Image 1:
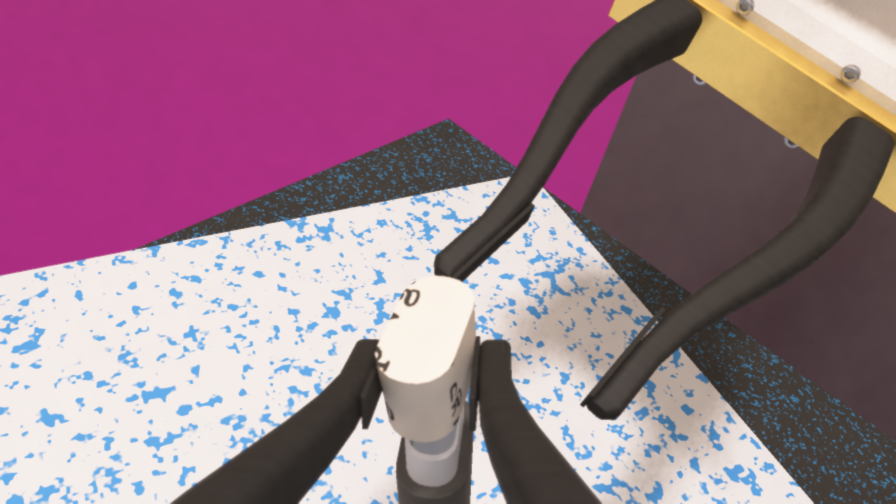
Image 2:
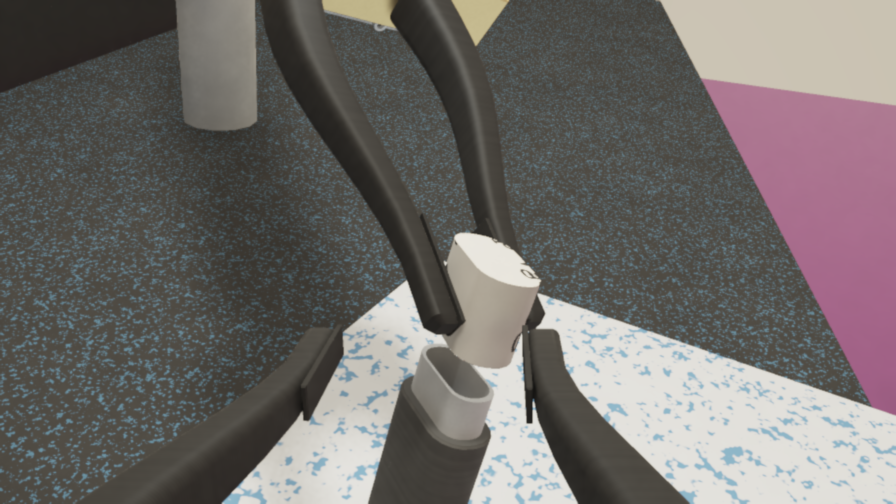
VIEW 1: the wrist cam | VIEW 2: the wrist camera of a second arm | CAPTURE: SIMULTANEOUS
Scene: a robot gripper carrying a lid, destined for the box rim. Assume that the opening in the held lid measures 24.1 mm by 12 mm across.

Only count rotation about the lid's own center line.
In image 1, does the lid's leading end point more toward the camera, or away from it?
Away
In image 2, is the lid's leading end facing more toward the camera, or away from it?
Away
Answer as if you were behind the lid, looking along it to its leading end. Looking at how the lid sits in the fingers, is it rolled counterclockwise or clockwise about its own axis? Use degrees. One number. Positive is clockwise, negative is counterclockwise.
14.4
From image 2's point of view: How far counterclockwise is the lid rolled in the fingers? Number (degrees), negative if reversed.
-14.4
